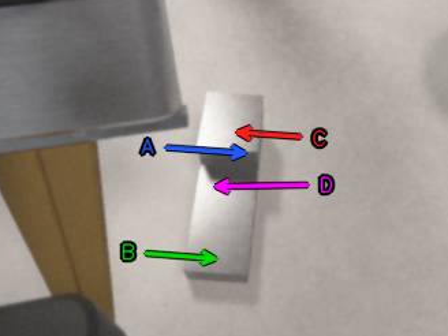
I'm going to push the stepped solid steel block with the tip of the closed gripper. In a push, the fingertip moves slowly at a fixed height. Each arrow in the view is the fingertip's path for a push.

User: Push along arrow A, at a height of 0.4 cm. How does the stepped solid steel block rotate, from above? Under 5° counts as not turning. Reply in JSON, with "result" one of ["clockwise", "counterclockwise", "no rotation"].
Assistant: {"result": "clockwise"}
